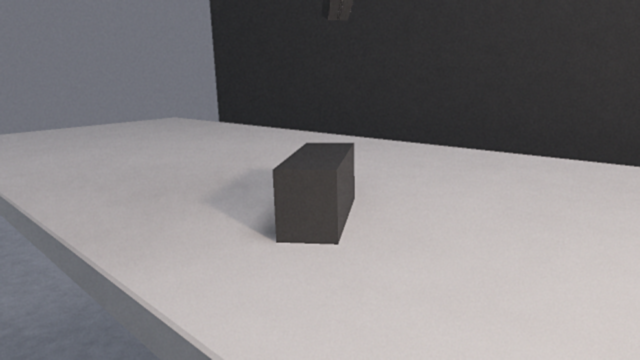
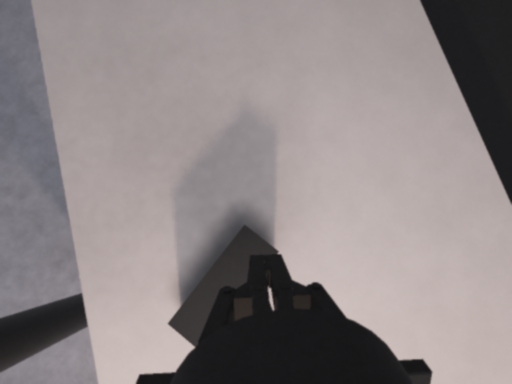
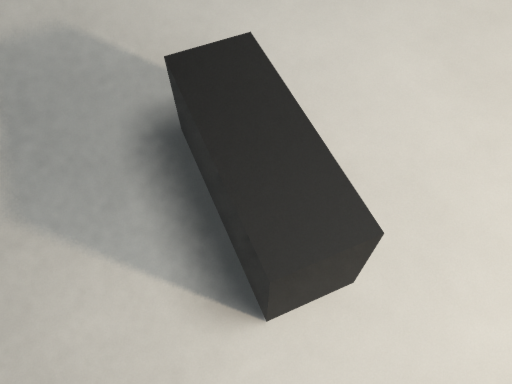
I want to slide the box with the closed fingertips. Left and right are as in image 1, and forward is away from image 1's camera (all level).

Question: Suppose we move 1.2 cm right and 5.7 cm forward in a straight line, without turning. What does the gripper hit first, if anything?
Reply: Nothing
